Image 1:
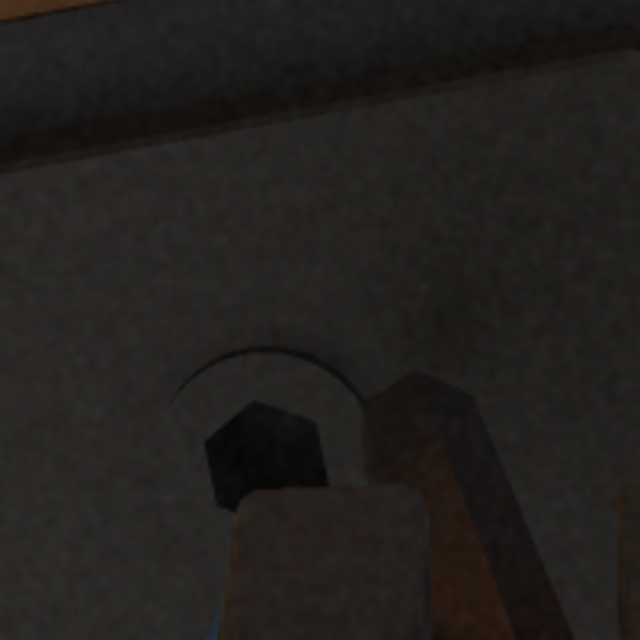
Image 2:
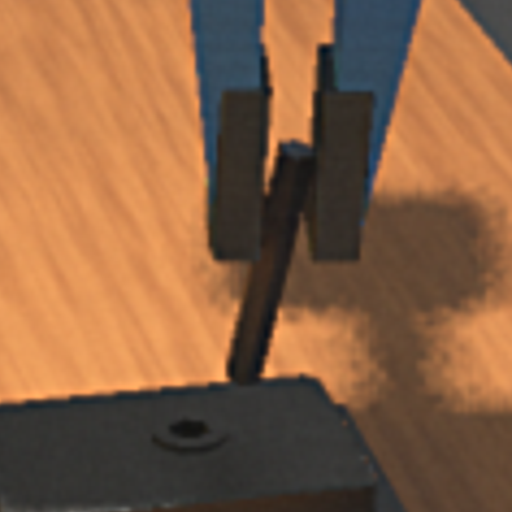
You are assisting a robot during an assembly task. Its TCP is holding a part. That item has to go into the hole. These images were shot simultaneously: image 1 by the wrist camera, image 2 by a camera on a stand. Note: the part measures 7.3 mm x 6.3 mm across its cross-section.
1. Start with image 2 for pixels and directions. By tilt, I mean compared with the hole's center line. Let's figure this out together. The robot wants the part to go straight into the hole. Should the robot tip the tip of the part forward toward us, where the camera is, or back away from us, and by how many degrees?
Forward toward us, 5 degrees.
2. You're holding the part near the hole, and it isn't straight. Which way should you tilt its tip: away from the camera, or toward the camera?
toward
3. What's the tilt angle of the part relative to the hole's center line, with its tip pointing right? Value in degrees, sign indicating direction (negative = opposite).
-11
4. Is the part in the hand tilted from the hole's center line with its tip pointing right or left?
Left
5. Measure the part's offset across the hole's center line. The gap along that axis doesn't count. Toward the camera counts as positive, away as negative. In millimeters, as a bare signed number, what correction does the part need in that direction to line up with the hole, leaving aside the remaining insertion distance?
5.0
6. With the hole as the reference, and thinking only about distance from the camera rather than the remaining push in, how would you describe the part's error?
Further from the camera than the target
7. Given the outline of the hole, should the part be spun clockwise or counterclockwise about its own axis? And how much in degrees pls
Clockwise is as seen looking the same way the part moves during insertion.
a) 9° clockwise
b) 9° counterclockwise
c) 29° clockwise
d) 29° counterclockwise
b
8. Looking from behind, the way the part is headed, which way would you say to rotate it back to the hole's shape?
Counterclockwise.
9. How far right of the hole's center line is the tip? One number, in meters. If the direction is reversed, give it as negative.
0.0092
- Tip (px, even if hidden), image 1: [416, 427]
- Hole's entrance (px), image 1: [266, 464]
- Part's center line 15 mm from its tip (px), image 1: [456, 540]
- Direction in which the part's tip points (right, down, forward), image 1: [-0.15, -0.17, 0.97]
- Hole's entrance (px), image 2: [189, 429]
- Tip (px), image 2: [242, 377]
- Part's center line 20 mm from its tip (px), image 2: [265, 280]
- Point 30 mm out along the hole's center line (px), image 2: [189, 272]
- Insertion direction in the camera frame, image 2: [-0.04, 0.86, 0.51]
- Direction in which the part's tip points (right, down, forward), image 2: [-0.24, 0.79, 0.56]
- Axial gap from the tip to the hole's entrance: 0.0077 m
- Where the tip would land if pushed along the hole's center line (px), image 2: [242, 416]
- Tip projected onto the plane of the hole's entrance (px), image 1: [424, 389]
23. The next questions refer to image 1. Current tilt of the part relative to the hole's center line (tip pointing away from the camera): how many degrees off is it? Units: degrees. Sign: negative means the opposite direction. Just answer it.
-2
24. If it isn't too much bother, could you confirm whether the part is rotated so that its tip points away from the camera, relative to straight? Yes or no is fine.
No
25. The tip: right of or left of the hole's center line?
Right
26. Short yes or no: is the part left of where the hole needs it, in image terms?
No
